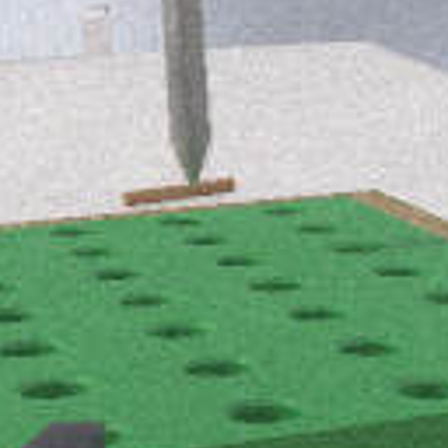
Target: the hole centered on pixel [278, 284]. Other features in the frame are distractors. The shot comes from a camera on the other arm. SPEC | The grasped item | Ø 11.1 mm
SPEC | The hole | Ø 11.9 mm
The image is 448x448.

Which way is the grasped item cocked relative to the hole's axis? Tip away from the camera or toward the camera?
Toward

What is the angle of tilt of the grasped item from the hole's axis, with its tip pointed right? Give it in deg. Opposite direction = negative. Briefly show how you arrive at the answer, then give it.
Tip at (193, 184)
30 mm back along its center line: (185, 58)
If it were straight, that would be at (185, 57)
The difference has a component of 1.4 px left
At about 4.26 px/mm, that's 1.4 / 4.26 = 0.3 mm
Its top leans asin(0.3 / 30) = 1° that way, so its tip points right
Final answer: 1
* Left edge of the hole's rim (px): (251, 285)
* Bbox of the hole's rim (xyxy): [251, 278, 305, 290]
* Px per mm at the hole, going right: 4.6
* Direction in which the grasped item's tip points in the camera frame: [0.07, 1.00, -0.04]
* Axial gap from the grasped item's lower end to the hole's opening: 17.5 mm
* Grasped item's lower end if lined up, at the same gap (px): (274, 205)
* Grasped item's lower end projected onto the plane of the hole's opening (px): (197, 256)
